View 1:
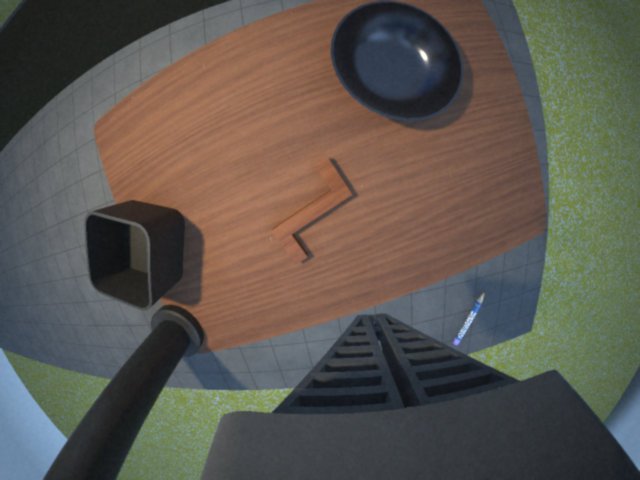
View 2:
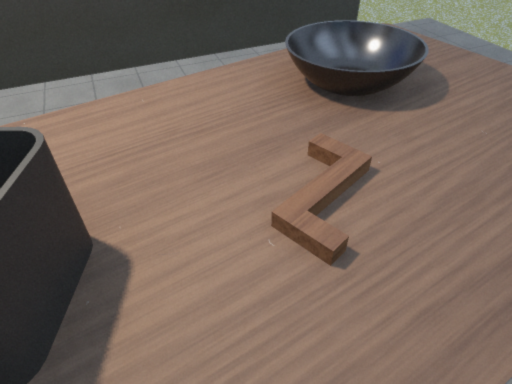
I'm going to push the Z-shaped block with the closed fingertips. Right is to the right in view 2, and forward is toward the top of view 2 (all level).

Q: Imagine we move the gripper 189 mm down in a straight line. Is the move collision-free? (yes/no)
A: yes
